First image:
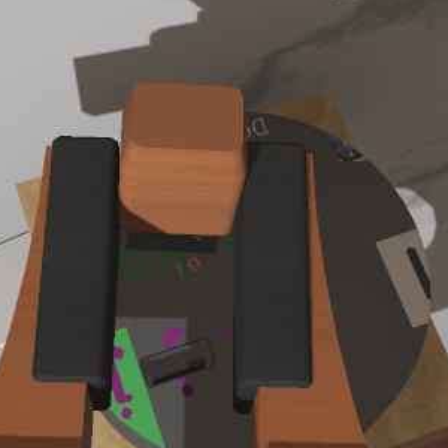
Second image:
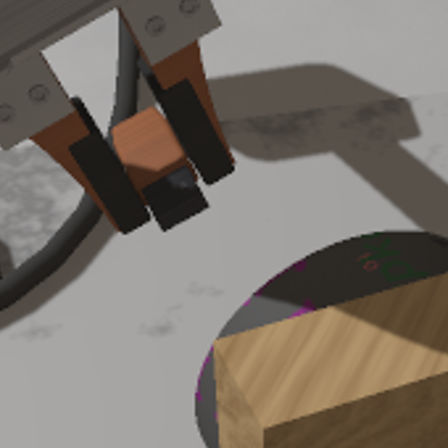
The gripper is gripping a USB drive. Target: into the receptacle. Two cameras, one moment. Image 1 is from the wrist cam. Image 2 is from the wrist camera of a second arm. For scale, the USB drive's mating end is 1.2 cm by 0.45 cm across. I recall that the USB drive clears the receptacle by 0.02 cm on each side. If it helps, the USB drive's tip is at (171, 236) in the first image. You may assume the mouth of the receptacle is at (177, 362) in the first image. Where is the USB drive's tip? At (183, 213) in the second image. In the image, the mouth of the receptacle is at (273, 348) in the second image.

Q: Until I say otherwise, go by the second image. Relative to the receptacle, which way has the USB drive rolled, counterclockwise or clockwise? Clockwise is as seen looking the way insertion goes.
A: clockwise

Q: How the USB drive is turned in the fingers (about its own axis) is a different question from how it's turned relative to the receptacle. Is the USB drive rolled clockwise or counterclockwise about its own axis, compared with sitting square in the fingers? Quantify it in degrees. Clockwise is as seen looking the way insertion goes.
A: 0°

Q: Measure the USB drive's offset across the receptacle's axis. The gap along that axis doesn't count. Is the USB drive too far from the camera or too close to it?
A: Too far from the camera, by 4 mm.

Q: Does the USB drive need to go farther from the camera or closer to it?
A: Closer to the camera, by 4 mm.

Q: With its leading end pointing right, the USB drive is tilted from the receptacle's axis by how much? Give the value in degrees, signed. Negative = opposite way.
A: -2

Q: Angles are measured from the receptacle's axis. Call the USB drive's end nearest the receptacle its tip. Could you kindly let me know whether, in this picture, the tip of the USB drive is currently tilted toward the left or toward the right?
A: The tip is tilted toward the left.

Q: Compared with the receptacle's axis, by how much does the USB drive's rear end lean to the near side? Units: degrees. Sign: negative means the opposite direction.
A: -1

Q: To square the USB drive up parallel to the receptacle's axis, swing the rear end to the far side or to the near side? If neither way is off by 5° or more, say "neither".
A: neither
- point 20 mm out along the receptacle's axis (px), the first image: (179, 332)
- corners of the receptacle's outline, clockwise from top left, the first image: (140, 360), (206, 338), (215, 364), (149, 386)
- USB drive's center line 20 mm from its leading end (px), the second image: (156, 162)
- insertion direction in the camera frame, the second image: [0.42, 0.69, -0.59]
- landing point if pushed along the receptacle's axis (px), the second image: (273, 365)
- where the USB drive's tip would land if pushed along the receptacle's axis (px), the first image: (168, 338)
